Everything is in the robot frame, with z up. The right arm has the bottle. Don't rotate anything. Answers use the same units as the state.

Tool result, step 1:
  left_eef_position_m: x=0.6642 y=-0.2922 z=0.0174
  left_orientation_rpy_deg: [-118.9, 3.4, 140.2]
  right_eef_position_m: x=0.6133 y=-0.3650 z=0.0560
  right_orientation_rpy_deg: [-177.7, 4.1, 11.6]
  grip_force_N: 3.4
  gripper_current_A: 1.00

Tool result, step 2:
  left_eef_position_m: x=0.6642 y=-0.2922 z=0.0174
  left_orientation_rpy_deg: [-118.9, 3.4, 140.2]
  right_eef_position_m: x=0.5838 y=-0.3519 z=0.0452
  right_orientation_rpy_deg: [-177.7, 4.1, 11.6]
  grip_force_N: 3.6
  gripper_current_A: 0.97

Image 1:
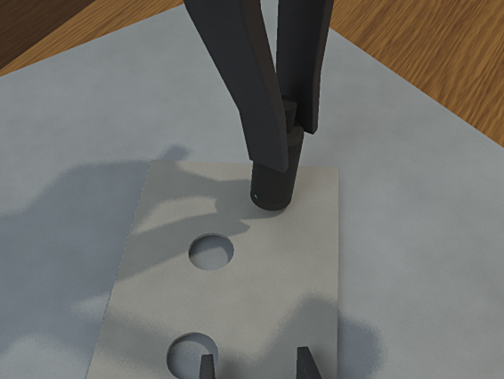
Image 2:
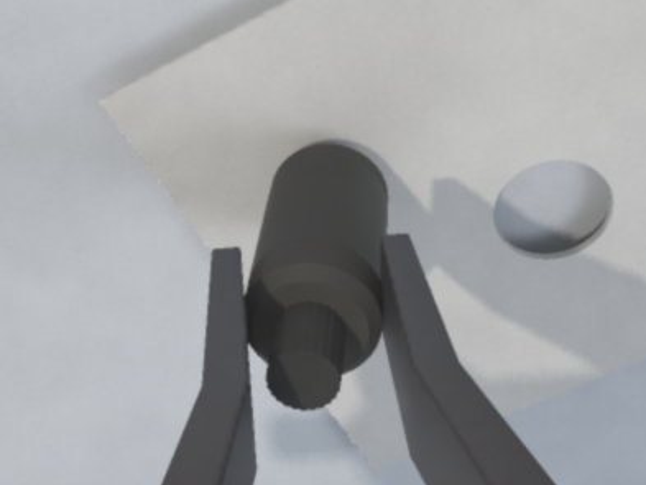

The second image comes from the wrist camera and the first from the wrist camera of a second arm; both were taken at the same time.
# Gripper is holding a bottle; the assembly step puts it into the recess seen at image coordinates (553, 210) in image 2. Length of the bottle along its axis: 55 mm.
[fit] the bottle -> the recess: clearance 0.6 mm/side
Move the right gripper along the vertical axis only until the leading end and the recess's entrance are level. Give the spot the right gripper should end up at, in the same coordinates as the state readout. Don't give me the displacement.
x=0.5838 y=-0.3519 z=0.0425
